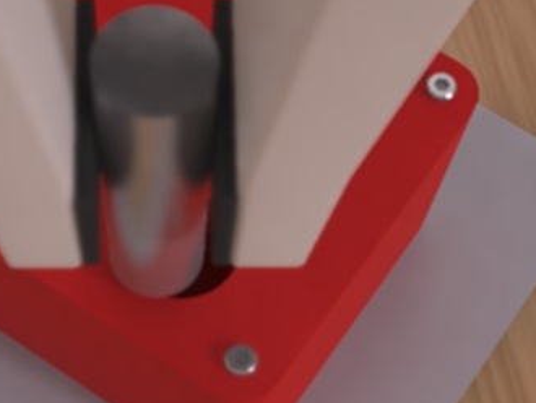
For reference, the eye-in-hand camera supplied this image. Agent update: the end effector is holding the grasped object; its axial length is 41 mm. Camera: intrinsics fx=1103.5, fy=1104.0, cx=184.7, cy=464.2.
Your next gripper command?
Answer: Swing the grasped object's tail end 2° away from the camera, pivoting on its lower end. Move the grasped object 3.3 mm right and 2.2 mm away from the camera. Then guide it straight in.
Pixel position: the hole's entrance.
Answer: (181,244)
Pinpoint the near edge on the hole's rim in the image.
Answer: (181,298)
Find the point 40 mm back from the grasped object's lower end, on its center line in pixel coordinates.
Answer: (154,68)
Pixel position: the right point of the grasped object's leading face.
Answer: (202,254)
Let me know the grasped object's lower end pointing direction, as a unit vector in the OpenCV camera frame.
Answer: [-0.02, 0.25, 0.97]
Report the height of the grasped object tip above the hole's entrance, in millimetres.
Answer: 1.7 mm
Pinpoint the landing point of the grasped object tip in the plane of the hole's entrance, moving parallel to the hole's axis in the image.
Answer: (156,259)
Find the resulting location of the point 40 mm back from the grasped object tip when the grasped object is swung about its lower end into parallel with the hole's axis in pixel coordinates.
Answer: (153,54)
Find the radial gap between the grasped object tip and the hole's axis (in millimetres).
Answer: 4.0 mm
